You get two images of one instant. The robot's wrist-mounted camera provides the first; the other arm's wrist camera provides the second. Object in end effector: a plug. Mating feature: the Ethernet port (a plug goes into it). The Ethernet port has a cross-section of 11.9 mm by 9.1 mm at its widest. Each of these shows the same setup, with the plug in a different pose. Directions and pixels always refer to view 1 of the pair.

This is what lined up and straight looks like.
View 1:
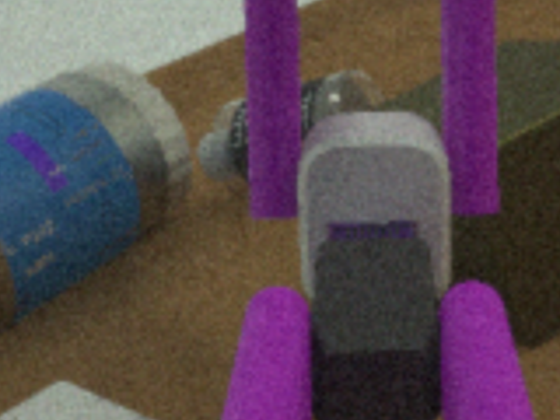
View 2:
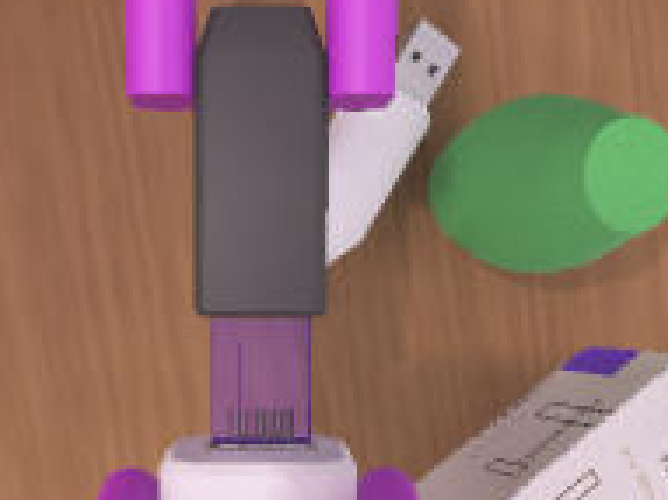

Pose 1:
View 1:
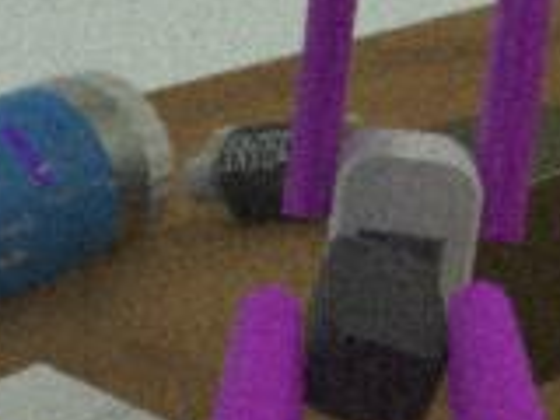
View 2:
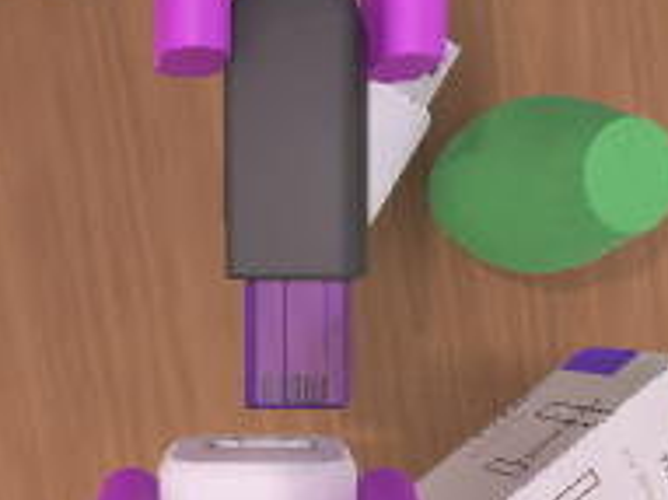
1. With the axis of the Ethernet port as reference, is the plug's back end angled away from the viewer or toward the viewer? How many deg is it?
0 deg
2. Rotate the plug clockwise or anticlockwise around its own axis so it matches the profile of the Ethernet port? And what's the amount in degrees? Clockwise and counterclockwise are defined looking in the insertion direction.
anticlockwise, 12 deg
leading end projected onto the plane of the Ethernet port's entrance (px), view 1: (368, 254)
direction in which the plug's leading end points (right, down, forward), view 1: [-0.03, -0.24, 0.97]

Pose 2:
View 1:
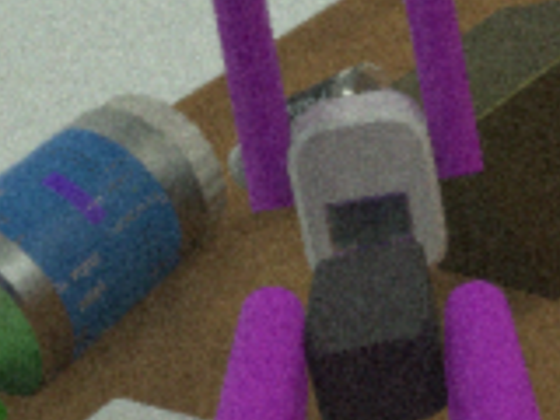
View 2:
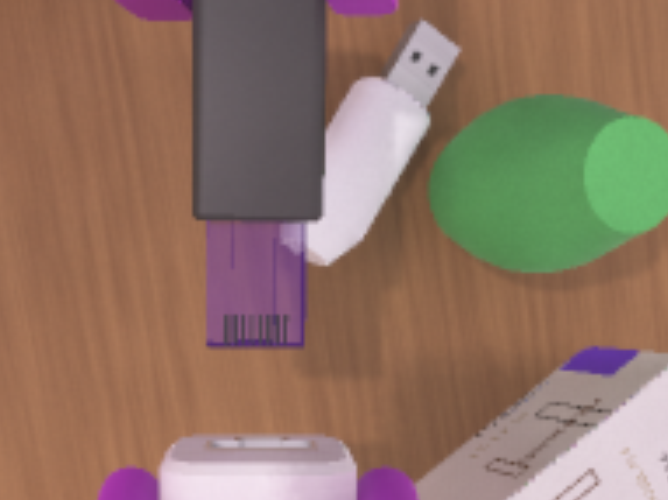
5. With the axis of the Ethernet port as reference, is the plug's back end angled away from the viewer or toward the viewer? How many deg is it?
toward, 3 deg
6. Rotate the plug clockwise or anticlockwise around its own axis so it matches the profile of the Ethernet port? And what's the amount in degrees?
clockwise, 3 deg
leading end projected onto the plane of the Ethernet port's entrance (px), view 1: (378, 239)
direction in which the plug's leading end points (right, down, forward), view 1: [0.01, -0.23, 0.97]
